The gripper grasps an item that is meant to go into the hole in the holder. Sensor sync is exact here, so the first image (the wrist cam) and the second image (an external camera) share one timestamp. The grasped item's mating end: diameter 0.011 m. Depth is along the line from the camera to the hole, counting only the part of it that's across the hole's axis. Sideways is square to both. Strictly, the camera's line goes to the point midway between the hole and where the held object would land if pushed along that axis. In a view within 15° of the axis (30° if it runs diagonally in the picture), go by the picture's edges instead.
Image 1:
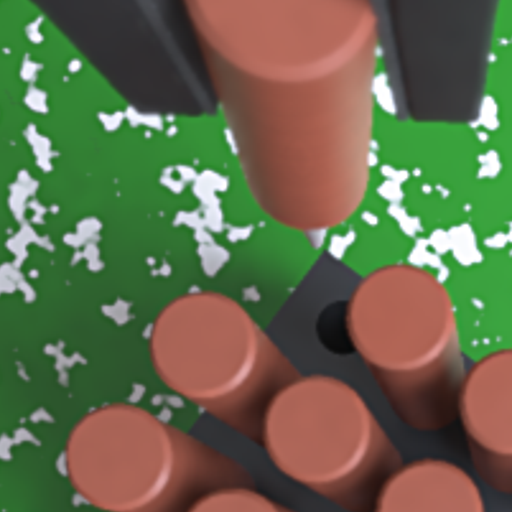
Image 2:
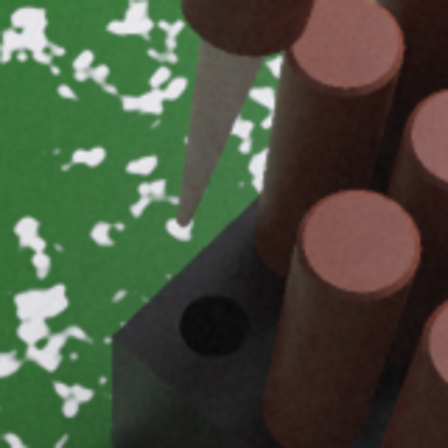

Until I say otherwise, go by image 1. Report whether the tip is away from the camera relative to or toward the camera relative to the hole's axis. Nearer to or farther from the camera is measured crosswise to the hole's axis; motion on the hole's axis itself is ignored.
away
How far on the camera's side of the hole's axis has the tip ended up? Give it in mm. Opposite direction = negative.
-6.1
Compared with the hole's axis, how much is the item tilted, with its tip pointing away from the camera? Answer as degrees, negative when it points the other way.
10
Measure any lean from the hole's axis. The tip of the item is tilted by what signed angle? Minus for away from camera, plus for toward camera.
-10°
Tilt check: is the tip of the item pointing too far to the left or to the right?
left
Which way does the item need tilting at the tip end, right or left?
Right
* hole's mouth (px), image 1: (343, 327)
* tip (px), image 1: (316, 242)
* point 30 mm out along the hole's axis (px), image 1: (319, 287)
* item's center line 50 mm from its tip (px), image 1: (306, 167)
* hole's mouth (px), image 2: (214, 326)
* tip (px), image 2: (183, 222)
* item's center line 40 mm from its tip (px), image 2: (230, 54)
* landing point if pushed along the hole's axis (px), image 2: (175, 319)
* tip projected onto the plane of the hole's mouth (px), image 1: (344, 296)
